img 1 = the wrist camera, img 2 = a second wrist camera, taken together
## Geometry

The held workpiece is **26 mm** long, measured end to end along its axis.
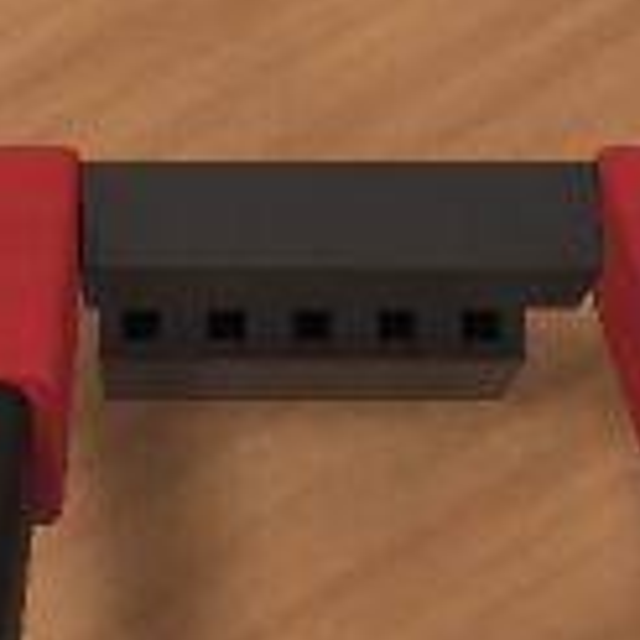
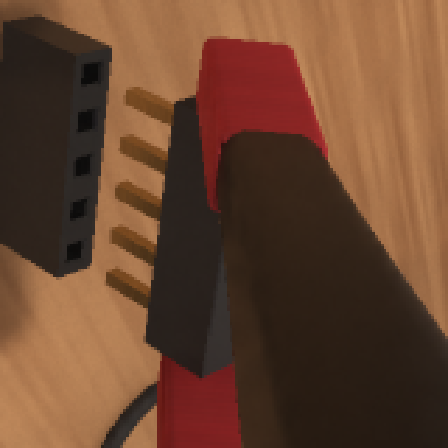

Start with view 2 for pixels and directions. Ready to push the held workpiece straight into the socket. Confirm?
Yes. It's lined up and straight, so push it straight in.
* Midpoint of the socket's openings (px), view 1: (311, 320)
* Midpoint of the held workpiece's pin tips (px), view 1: (320, 296)
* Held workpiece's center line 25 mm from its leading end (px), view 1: (340, 216)
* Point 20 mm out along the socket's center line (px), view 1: (324, 262)
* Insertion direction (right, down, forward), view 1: [0.00, 0.28, 0.96]
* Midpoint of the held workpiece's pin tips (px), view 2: (120, 188)
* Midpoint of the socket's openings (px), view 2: (84, 167)
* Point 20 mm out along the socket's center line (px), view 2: (170, 213)
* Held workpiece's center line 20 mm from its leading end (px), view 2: (212, 238)
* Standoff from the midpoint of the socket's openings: 9 mm
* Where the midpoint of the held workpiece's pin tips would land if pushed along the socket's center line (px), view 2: (83, 169)
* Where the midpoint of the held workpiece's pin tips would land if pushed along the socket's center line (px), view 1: (315, 321)
